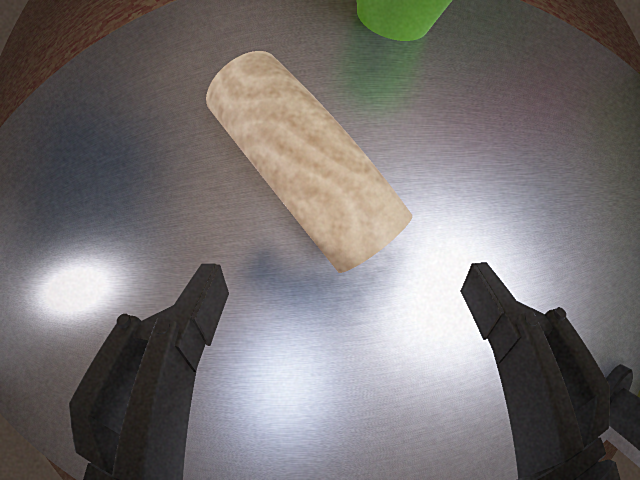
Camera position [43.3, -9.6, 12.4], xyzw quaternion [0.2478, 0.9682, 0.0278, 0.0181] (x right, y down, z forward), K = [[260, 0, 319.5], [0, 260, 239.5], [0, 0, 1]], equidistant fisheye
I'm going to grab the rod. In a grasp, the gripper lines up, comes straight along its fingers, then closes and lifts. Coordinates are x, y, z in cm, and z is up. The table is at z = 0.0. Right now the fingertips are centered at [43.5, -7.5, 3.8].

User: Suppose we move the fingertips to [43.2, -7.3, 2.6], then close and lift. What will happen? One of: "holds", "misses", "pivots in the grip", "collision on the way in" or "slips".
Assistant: slips

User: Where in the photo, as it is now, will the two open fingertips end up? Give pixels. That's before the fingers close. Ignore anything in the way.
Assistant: [242, 274] and [457, 273]
